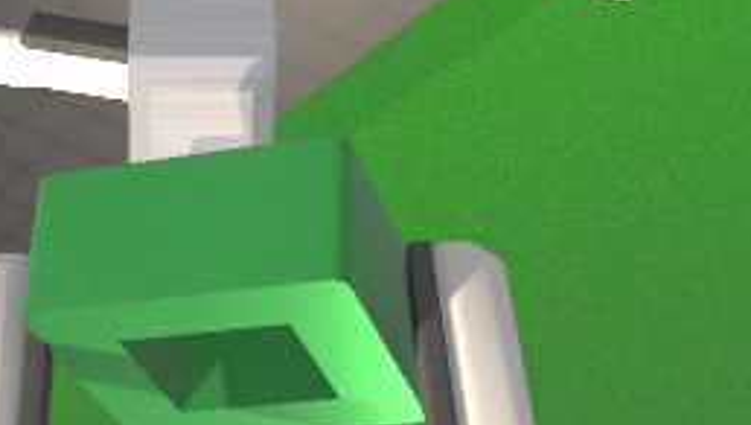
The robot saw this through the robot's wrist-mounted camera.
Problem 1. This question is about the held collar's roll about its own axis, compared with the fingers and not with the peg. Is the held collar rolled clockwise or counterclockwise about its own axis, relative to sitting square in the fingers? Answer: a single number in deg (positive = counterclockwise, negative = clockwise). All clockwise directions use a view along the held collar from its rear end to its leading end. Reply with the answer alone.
18
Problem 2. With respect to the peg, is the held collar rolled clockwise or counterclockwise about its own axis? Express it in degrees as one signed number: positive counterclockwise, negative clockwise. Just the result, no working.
20
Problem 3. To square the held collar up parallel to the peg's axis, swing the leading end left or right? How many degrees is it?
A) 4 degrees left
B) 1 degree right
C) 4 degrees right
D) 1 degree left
A
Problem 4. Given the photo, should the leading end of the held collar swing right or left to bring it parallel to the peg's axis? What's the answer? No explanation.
Left
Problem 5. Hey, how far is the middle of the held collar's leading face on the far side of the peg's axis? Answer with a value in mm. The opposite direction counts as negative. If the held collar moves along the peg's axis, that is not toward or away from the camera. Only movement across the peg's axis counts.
-2.4
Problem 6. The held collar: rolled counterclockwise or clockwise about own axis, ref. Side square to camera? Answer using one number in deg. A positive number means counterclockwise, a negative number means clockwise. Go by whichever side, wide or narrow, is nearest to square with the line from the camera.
20
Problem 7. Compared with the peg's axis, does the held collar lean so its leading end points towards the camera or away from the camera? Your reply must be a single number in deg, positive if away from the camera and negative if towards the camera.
-14
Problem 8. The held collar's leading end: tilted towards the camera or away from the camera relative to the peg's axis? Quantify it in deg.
Towards, 14 degrees
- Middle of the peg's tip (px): [201, 127]
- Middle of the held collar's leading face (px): [239, 233]
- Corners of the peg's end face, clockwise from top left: [150, 89], [253, 89], [250, 163], [151, 163]
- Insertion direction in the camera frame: [-0.01, -0.65, 0.76]
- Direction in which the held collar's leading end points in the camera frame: [0.06, -0.82, 0.58]
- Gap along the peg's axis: 15.2 mm
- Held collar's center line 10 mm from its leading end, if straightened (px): [243, 329]
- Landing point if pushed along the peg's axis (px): [235, 106]
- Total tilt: 15 degrees
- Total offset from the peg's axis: 3.8 mm
